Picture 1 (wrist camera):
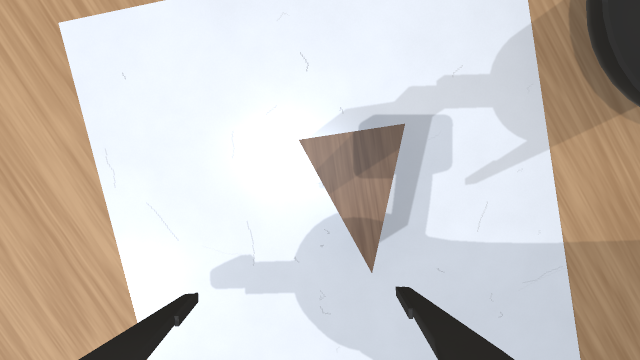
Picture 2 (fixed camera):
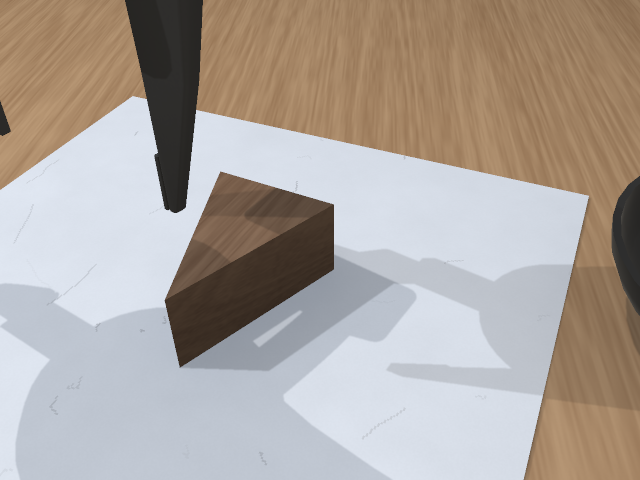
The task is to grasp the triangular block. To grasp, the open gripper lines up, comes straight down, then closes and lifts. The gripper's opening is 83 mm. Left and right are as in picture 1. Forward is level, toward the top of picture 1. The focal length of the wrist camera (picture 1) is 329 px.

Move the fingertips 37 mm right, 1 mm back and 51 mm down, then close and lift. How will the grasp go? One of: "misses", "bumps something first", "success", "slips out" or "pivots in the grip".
success

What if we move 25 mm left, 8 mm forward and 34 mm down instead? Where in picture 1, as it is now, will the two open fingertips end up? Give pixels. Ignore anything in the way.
(173, 254) and (332, 249)

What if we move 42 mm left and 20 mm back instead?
(101, 341) and (296, 335)

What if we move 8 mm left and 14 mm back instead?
(180, 329) and (375, 322)

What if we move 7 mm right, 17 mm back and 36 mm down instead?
(236, 298) and (391, 293)

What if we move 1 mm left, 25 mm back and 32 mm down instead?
(219, 316) and (378, 311)

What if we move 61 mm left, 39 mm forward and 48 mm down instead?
(117, 191) and (266, 187)

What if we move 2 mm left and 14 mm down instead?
(205, 283) and (383, 277)
